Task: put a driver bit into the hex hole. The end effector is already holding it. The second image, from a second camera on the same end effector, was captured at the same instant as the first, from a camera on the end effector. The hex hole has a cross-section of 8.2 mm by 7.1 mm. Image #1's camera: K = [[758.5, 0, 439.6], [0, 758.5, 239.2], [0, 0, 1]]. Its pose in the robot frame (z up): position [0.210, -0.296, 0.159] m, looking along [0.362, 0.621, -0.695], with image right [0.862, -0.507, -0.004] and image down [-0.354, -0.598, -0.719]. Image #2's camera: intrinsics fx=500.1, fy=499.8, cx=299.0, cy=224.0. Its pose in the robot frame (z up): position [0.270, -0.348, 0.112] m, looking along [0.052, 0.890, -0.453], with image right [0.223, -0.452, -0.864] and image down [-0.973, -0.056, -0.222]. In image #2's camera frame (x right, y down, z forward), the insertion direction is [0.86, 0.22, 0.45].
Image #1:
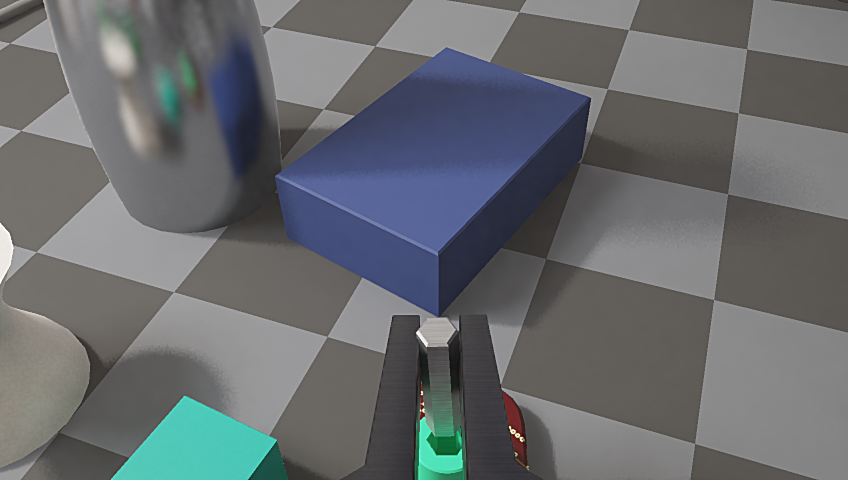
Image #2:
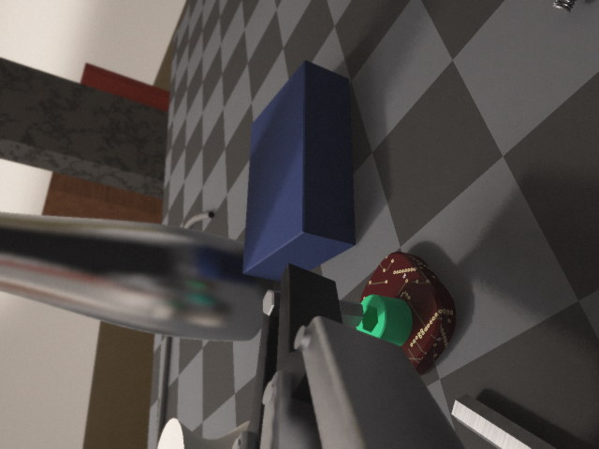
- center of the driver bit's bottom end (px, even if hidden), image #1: [444, 423]
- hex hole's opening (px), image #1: [447, 439]
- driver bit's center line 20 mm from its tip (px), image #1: [440, 365]
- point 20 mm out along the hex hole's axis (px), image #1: [447, 383]
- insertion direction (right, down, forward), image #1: [0.00, 0.72, 0.69]
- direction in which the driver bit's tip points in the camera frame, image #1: [0.05, 0.72, 0.69]
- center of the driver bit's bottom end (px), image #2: [358, 314]
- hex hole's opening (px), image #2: [369, 318]
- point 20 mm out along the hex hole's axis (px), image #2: [314, 309]
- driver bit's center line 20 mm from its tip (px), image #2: [300, 306]
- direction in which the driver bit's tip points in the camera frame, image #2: [0.88, 0.19, 0.43]
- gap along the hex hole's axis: 3 mm
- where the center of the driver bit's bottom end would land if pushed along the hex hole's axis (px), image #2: [366, 315]
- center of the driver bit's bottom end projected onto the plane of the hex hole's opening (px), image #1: [444, 431]
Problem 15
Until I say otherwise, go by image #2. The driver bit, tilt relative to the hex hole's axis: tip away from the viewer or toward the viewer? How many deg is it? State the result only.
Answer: 2° toward
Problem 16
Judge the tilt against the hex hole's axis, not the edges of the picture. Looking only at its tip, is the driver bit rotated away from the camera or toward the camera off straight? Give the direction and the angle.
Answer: Toward the camera, 2°
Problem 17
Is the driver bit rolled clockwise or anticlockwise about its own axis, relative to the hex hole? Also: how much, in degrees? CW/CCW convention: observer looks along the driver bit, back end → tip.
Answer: 0°
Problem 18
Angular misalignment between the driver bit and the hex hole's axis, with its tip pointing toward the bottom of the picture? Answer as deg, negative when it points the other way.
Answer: -2
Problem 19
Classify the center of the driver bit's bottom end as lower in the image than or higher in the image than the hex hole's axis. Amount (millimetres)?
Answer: 1 mm higher
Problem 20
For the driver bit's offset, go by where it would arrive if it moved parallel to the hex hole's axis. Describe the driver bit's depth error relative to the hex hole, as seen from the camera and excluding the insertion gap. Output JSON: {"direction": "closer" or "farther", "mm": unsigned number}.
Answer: {"direction": "farther", "mm": 2}
